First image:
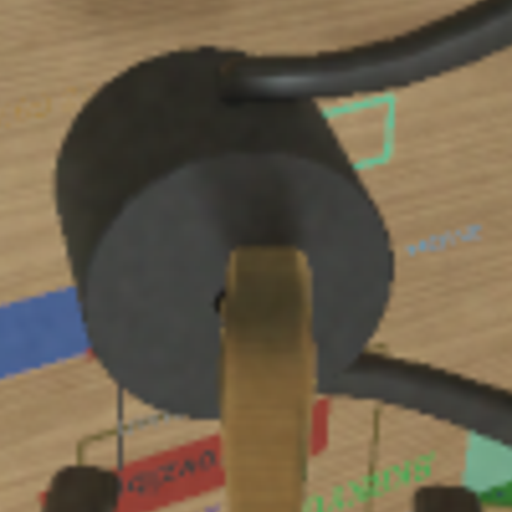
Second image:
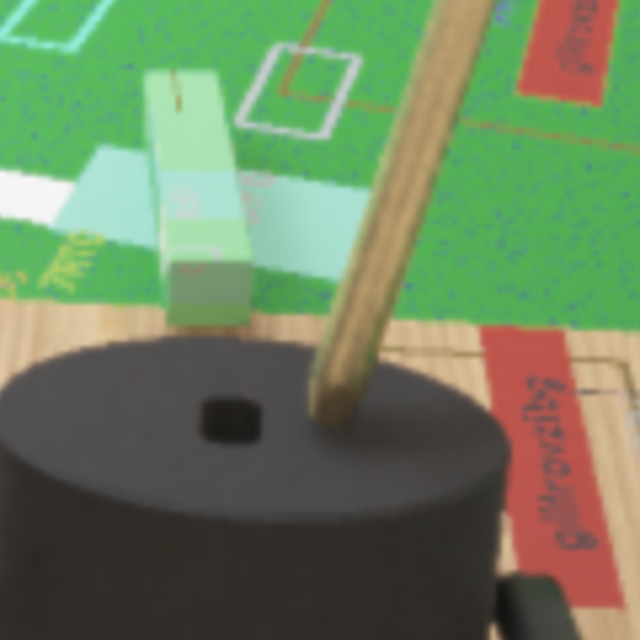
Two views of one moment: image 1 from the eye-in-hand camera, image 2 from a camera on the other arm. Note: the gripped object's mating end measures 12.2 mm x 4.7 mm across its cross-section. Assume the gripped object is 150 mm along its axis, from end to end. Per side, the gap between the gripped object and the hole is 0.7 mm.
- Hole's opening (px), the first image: x=256, y=301
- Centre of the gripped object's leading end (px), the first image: x=267, y=255
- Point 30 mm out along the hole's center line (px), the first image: x=301, y=413
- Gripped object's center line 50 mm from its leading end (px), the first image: x=266, y=367
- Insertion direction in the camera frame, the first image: [-0.20, -0.46, 0.86]
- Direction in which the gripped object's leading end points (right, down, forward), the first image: [0.02, -0.23, 0.97]
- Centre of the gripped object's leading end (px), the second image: x=324, y=420
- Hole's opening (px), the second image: x=230, y=420
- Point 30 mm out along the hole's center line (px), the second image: x=254, y=106
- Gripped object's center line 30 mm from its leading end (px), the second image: x=426, y=116
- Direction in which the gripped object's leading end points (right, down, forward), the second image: [-0.32, 0.95, 0.00]
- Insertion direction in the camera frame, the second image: [-0.07, 0.97, 0.24]
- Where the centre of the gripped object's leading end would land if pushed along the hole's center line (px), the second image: x=323, y=431
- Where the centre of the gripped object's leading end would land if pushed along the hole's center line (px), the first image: x=266, y=252

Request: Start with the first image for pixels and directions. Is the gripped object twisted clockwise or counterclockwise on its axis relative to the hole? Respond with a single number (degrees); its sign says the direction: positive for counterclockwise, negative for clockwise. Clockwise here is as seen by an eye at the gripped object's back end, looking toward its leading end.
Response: 1

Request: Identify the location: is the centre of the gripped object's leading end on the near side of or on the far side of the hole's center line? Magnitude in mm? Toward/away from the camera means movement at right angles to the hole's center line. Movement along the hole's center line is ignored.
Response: Near side, 7.7 mm

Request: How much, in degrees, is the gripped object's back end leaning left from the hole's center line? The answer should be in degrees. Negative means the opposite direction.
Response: 7

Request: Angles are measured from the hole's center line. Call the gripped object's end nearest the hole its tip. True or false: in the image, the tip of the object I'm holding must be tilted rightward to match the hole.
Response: False

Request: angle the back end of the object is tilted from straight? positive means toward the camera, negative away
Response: +19°
